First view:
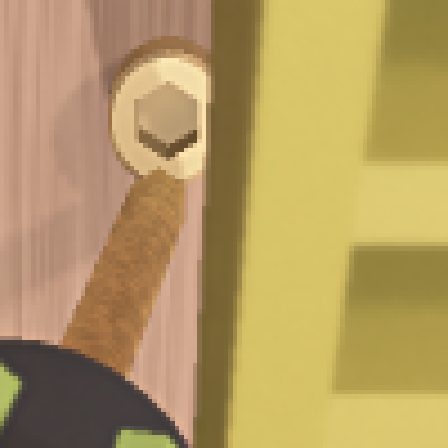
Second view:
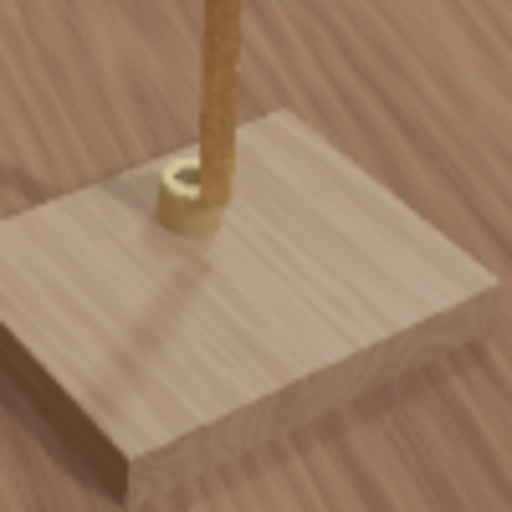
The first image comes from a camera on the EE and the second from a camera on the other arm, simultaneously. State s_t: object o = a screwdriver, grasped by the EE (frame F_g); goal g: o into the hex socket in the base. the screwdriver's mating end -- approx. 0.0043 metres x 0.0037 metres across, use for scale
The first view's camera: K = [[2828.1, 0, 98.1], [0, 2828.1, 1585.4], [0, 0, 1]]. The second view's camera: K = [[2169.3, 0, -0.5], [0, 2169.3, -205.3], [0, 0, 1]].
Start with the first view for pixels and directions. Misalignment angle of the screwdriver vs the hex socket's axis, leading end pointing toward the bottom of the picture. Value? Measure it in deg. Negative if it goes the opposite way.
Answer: 0
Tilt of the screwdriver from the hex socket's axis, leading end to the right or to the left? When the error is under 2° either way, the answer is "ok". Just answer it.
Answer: right
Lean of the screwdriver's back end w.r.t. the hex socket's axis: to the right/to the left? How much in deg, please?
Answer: left, 4°
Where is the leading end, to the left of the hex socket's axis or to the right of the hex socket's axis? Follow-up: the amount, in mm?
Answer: left, 0.5 mm
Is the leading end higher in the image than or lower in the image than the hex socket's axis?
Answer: lower
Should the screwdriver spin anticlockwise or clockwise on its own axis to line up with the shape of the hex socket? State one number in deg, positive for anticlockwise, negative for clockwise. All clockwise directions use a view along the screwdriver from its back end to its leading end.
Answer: -1
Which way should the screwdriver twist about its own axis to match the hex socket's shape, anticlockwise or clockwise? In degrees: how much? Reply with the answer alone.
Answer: clockwise, 1°
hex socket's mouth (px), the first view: [167, 120]
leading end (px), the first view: [159, 200]
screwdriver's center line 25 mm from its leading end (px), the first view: [124, 285]
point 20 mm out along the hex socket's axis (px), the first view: [162, 182]
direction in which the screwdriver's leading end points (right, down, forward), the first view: [0.10, -0.60, 0.79]
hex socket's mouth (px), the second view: [193, 176]
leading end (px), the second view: [215, 198]
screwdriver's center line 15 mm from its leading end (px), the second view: [219, 100]
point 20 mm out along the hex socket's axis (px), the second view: [207, 42]
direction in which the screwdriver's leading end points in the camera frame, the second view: [0.02, 0.86, 0.51]
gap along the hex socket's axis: 0.3 mm
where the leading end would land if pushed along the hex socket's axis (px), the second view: [215, 200]
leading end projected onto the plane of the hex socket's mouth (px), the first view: [159, 199]
